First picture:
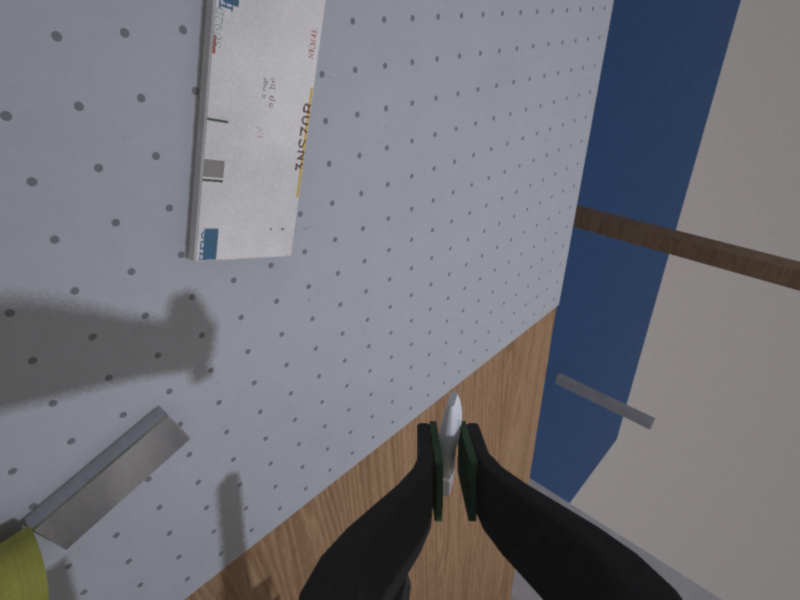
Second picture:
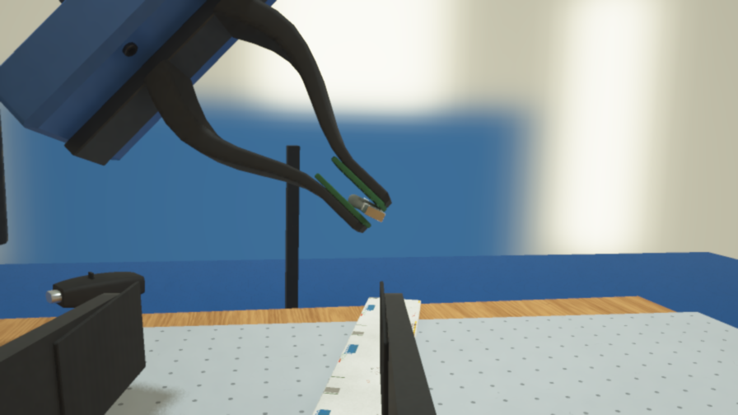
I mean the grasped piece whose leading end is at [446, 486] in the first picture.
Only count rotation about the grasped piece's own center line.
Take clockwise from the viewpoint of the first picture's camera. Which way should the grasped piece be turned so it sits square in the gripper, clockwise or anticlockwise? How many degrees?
anticlockwise, 18°
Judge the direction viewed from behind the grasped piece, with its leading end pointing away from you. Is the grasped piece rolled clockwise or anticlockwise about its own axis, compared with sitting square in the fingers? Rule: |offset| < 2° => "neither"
clockwise
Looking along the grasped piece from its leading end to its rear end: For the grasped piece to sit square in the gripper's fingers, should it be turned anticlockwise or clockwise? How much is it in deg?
clockwise, 18°
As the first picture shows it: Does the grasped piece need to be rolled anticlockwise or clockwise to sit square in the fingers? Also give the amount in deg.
anticlockwise, 18°
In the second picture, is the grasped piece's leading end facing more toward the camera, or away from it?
toward
